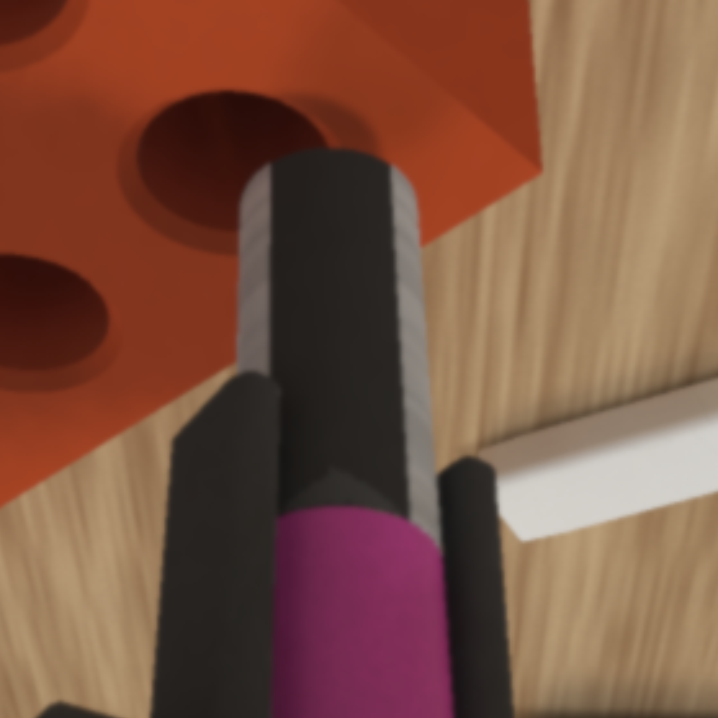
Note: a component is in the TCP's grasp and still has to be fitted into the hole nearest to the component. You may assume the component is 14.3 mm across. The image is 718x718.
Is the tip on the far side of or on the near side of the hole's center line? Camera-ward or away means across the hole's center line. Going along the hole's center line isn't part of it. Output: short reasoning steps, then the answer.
Tip at (328, 206), hole at (233, 176)
Gap along the axis ≈ 6.4 mm
Pushed straight in, it lands at (330, 152)
Its miss has a component of 30.9 px to the near side
Scale that way ≈ 8.54 px/mm
Offset = 30.9 / 8.54 = 3.6 mm
So: near side

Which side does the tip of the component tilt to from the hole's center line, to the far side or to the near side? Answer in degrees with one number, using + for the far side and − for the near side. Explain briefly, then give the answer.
If it were straight, the component would be seen about 45° from end-on
It's seen about 47° from end-on
Its back end leans 47 - 45 = 2° to the far side, so its tip points to the near side
So: -2

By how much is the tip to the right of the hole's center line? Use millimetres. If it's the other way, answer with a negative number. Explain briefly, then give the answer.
Tip at (328, 206), hole at (233, 176)
Gap along the axis ≈ 6.4 mm
Pushed straight in, it lands at (330, 152)
Its miss has a component of 95.7 px right
Scale that way ≈ 11.88 px/mm
Offset = 95.7 / 11.88 = 8.1 mm
So: 8.1

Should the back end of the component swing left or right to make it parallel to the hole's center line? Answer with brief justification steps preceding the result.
Tip at (328, 206)
30 mm back along its center line: (335, 520)
If it were straight, that would be at (316, 514)
The difference has a component of 19.7 px right
At about 14.41 px/mm, that's 19.7 / 14.41 = 1.4 mm
Its back end leans asin(1.4 / 30) = 3° that way, so its tip points left
So: left

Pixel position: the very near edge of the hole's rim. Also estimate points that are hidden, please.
(236, 103)

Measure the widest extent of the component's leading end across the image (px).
176

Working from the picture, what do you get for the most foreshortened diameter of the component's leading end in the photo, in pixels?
121

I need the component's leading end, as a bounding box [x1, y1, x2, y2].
[241, 144, 416, 264]

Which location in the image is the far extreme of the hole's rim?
(230, 243)

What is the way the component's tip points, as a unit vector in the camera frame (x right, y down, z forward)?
[-0.02, -0.73, 0.68]

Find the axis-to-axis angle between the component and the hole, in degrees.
3
